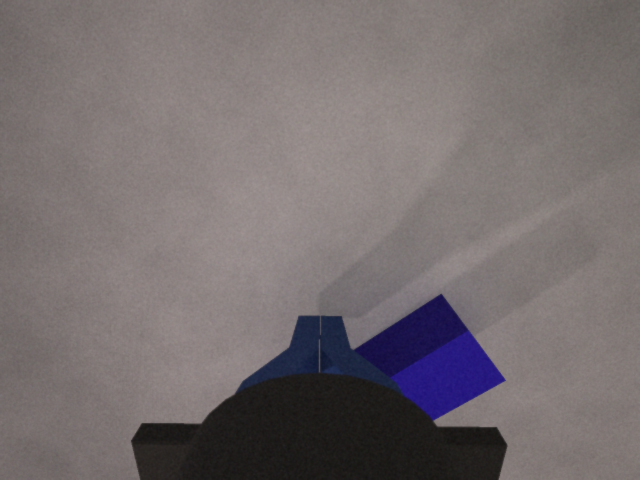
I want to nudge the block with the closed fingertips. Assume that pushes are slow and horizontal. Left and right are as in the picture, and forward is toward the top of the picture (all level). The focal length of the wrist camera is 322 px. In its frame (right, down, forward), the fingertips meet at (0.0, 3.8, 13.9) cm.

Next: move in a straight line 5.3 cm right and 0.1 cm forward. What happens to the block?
It slides, and turns clockwise by about 30° (seen from above).
